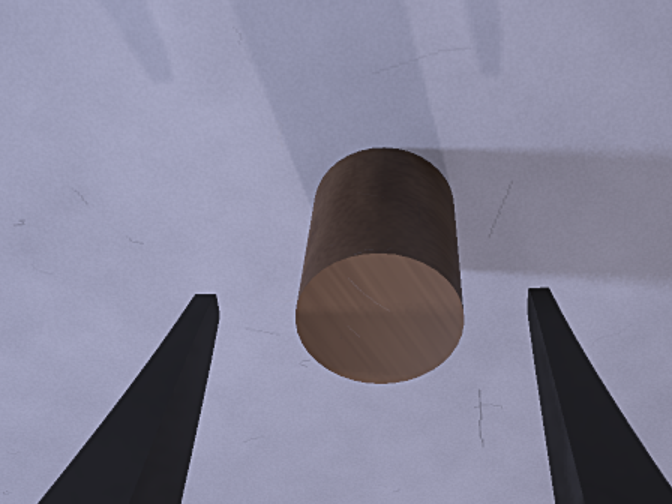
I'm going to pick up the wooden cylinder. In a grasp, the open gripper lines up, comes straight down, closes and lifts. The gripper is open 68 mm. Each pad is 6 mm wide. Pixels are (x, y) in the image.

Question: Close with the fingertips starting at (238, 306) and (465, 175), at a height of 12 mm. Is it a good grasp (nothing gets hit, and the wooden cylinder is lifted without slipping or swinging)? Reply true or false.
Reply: true
